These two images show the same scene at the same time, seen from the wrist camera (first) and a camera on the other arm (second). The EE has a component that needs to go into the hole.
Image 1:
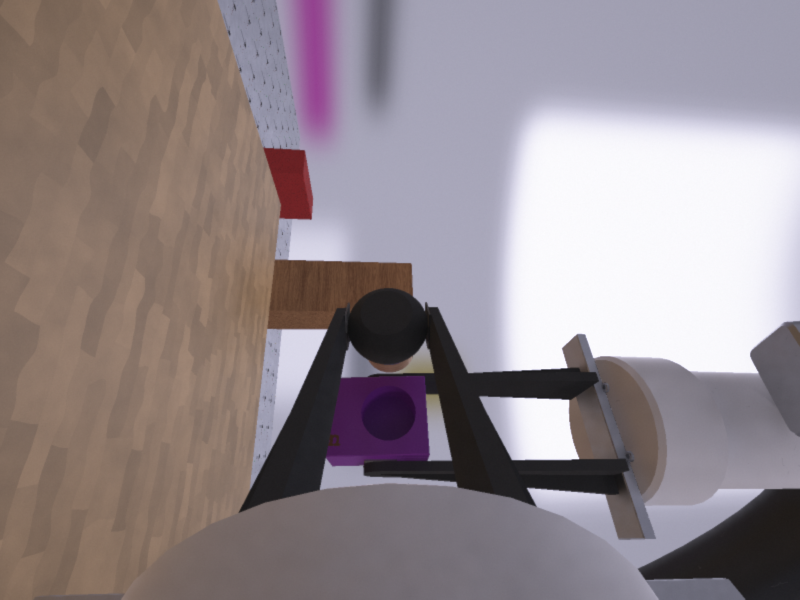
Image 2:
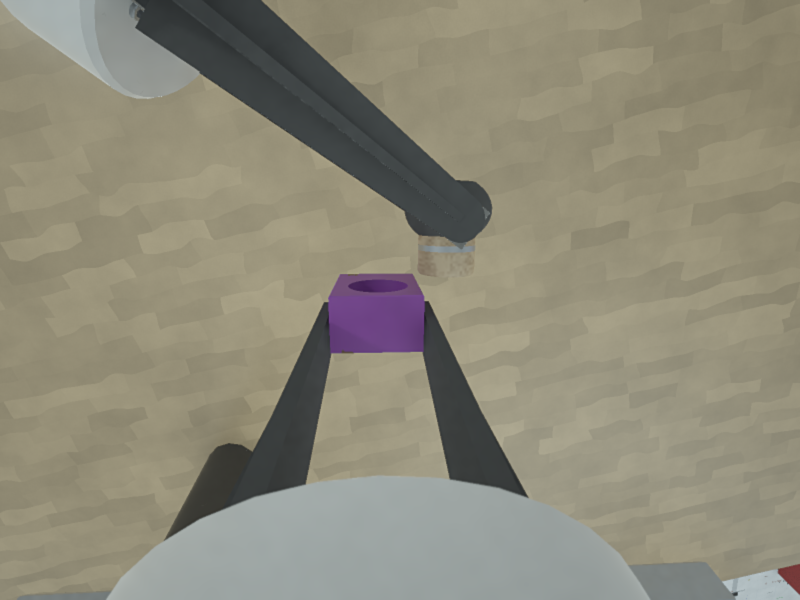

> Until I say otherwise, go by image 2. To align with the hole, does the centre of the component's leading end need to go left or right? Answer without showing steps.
Left
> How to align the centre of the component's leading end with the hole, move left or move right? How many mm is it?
28.1 mm left
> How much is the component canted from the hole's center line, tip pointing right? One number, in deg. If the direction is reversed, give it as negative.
0
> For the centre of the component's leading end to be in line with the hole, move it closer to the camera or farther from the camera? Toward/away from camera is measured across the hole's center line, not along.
Closer
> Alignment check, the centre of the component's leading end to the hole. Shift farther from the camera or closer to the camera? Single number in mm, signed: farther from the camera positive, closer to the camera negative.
-1.6
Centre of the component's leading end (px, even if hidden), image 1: (390, 351)
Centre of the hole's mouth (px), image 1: (388, 412)
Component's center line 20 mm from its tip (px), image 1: (388, 331)
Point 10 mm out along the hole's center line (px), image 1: (388, 405)
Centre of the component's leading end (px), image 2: (445, 273)
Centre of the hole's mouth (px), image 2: (378, 285)
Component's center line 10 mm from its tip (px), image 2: (446, 248)
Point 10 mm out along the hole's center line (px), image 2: (377, 261)
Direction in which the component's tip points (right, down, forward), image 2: [-0.01, 0.98, 0.21]
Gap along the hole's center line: 5.3 mm
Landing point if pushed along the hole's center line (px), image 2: (445, 285)
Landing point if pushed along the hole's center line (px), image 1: (390, 355)
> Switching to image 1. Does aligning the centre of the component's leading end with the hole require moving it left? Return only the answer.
Yes
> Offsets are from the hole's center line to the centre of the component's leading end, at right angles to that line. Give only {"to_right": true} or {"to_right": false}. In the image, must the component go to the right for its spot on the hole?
{"to_right": false}
